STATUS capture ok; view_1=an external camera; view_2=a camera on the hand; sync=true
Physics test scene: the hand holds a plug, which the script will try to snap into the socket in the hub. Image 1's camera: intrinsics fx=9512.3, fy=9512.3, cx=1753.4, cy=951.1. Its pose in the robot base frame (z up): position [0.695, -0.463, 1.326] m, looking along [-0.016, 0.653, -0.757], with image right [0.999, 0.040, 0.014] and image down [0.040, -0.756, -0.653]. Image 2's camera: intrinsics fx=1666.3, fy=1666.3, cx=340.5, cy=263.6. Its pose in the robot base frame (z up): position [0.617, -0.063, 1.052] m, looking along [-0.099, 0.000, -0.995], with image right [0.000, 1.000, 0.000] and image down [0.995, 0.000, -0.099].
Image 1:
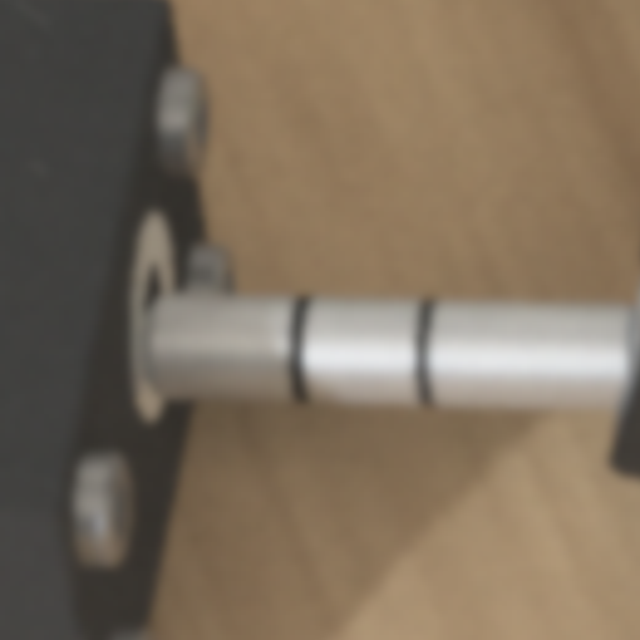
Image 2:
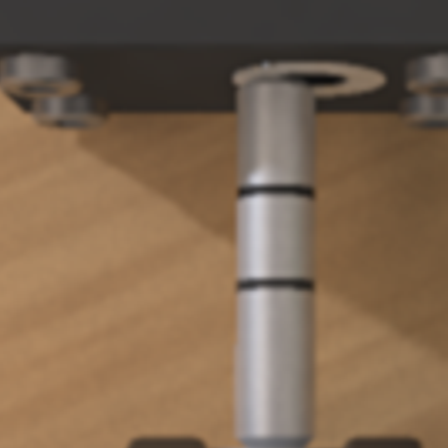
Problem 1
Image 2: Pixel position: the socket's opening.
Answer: (309, 79)

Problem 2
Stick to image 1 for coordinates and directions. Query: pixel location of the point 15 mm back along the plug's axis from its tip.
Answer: (397, 351)

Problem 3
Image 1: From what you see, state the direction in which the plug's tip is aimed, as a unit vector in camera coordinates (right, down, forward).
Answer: [-1.00, -0.03, 0.03]

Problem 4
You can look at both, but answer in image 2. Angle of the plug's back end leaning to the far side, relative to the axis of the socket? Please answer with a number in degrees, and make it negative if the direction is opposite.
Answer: -1

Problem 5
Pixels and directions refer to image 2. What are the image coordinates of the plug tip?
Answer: (276, 80)

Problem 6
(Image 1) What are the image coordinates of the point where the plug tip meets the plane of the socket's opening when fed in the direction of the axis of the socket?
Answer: (144, 345)

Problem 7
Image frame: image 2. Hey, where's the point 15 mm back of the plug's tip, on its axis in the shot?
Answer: (276, 262)

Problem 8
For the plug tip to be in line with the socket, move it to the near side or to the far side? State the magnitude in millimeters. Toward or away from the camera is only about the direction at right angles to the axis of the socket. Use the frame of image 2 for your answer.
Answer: 0.3 mm to the far side

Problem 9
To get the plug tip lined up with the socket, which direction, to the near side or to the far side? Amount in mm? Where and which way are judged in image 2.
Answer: 0.3 mm to the far side

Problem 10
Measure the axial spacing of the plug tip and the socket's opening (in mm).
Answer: 0.2

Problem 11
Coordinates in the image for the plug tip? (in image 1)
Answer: (147, 345)

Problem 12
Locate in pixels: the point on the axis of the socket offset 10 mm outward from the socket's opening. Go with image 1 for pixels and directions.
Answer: (318, 323)

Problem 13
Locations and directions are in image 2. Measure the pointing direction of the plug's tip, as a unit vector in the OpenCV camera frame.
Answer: [0.00, -0.99, 0.12]

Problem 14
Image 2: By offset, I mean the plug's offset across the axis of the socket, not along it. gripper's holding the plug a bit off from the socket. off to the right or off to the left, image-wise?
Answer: to the left

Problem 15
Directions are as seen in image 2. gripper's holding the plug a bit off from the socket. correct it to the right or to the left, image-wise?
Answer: to the right

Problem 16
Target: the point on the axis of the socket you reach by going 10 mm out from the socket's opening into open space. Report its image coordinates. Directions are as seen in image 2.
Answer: (309, 200)

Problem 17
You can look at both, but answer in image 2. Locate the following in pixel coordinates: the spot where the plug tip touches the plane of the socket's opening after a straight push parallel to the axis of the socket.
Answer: (276, 78)

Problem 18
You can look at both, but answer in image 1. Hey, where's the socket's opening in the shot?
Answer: (152, 316)
